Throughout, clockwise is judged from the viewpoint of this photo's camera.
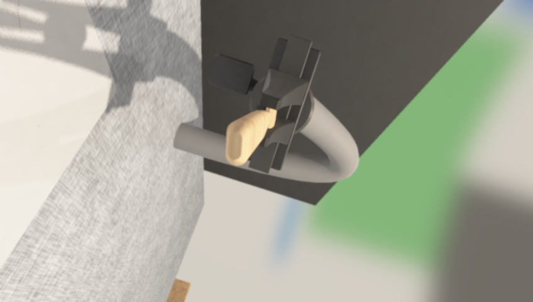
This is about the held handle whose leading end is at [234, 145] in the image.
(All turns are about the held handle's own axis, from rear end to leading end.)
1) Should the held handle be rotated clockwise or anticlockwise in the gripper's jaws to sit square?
clockwise
